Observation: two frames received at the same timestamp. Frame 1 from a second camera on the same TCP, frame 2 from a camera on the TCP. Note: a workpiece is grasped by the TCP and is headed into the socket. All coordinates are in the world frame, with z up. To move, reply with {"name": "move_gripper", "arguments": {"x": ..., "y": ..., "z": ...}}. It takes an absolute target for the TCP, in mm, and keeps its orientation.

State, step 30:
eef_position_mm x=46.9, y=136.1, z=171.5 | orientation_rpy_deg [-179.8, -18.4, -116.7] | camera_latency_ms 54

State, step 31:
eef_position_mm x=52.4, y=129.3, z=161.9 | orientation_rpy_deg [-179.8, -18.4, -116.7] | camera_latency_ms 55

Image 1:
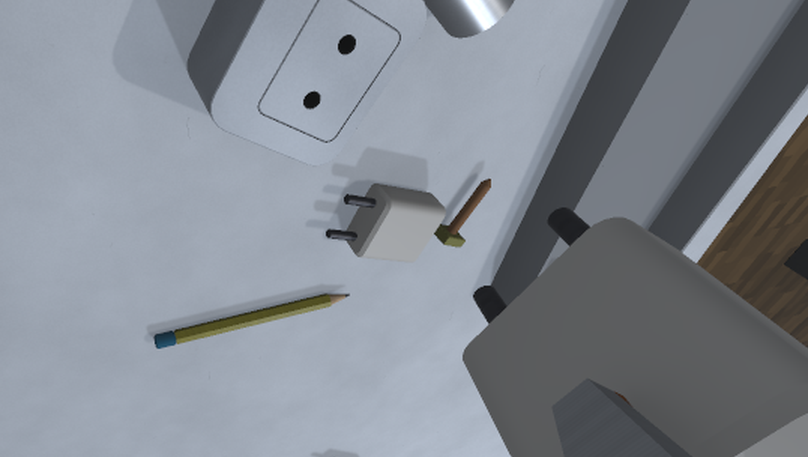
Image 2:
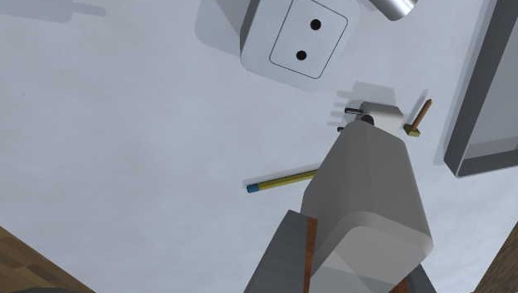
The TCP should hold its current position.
{"name": "move_gripper", "arguments": {"x": 52.4, "y": 129.3, "z": 161.9}}
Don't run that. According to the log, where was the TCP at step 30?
x=46.9, y=136.1, z=171.5
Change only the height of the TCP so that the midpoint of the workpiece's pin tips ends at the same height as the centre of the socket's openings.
{"name": "move_gripper", "arguments": {"x": 52.4, "y": 129.3, "z": 71.8}}
